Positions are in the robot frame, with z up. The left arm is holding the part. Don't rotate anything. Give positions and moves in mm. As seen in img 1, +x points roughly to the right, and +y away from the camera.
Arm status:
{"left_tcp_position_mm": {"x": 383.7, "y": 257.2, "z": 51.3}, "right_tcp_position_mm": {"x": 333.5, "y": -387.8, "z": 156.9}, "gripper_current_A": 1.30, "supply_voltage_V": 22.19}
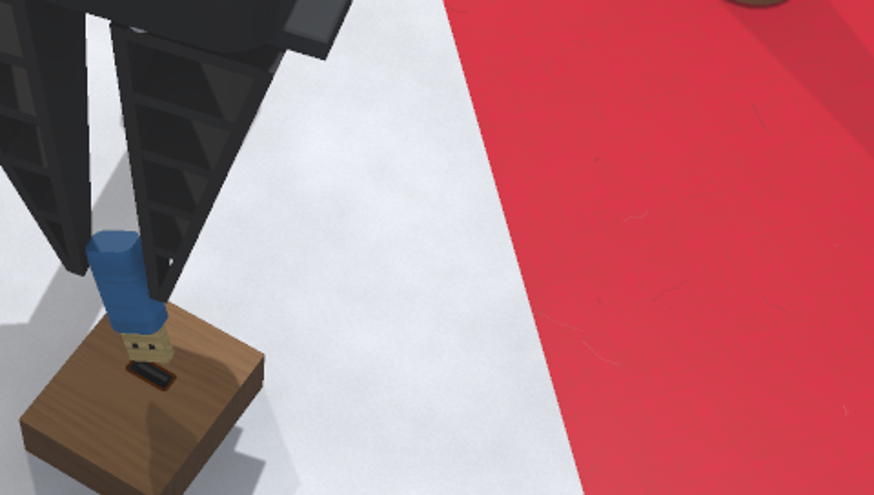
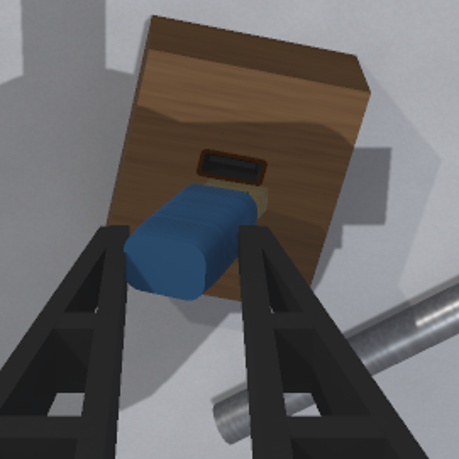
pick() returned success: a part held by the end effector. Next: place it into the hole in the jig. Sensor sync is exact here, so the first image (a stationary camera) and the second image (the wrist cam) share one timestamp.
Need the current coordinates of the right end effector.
{"x": 333.5, "y": -387.8, "z": 156.9}

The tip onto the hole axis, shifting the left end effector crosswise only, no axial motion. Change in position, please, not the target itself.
{"x": -0.7, "y": 0.6, "z": 0.0}

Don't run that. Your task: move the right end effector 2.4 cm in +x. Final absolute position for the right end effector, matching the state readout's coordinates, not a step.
{"x": 357.5, "y": -387.8, "z": 156.9}
